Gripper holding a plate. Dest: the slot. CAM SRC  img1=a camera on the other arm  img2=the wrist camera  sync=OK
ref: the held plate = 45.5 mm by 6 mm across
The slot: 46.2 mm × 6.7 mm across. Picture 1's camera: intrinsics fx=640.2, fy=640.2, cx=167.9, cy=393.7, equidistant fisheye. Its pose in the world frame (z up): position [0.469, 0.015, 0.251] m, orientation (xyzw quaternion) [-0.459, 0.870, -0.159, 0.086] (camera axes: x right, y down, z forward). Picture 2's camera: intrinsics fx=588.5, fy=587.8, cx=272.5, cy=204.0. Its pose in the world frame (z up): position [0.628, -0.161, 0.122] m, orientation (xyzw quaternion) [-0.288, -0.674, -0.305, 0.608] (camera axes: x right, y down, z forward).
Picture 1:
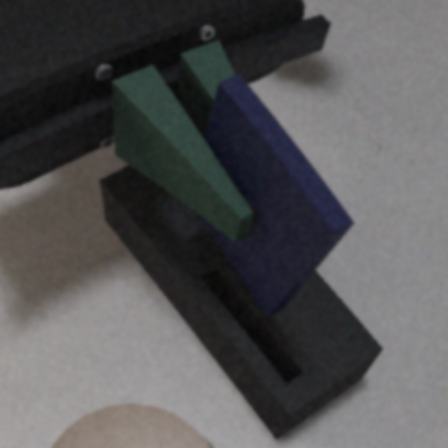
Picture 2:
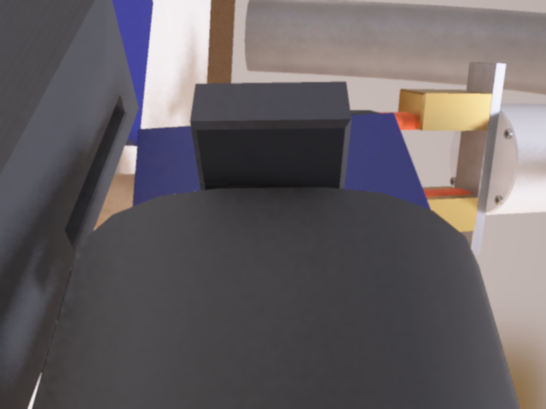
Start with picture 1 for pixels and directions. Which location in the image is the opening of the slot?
(251, 322)

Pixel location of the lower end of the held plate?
(235, 253)

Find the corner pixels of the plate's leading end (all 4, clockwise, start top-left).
(188, 201), (203, 193), (283, 309), (267, 318)

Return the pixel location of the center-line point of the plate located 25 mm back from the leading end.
(251, 219)

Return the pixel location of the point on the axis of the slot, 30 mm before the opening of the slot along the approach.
(263, 273)

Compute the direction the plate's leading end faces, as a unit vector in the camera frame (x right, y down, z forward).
[-0.09, 0.18, 0.98]

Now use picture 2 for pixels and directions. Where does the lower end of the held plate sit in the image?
(135, 207)

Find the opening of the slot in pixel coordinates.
(100, 163)

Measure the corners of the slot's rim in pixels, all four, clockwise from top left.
(121, 92), (126, 112), (74, 248), (65, 229)

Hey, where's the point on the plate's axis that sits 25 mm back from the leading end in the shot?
(250, 199)

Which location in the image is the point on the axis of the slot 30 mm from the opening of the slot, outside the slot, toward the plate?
(221, 170)

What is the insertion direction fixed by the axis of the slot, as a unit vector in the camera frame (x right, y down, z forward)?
[-1.00, -0.06, 0.07]

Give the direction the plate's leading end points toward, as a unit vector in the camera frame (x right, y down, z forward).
[-0.99, 0.07, -0.07]

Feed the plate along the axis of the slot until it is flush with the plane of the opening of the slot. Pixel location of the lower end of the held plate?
(72, 203)

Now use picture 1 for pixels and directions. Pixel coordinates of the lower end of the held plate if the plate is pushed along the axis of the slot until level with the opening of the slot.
(231, 276)

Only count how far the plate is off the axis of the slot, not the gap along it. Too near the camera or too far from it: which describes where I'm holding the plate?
Too far from it.

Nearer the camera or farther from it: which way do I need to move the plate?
Nearer the camera.

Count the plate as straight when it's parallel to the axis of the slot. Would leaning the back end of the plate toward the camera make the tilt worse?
Yes

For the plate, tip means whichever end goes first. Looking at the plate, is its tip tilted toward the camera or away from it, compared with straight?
away

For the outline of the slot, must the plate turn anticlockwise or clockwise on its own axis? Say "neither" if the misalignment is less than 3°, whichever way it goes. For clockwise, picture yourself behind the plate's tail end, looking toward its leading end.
neither

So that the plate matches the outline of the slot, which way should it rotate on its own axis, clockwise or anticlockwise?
Anticlockwise

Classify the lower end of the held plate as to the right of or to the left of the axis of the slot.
Left

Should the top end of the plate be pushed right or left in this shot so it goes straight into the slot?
Left.

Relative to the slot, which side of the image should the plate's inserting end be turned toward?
Right
